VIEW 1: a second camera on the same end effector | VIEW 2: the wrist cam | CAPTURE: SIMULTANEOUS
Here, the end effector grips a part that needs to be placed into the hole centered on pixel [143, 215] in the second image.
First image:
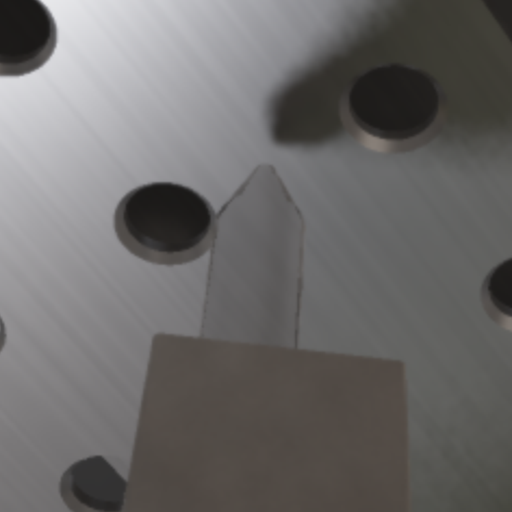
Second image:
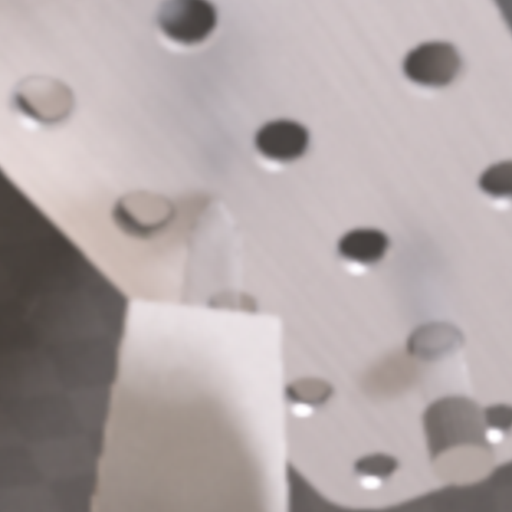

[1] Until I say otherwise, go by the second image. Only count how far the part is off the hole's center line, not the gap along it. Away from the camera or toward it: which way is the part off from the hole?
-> toward
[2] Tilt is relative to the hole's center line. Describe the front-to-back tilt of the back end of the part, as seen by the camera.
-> Leaning toward the camera
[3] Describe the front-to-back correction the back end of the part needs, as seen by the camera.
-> Leaning away from the camera
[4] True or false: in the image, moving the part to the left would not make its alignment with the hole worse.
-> True
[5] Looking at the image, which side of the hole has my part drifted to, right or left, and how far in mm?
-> Right, 14.0 mm
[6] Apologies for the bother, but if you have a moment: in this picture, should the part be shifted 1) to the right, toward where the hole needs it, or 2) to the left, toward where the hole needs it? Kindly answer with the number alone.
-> 2
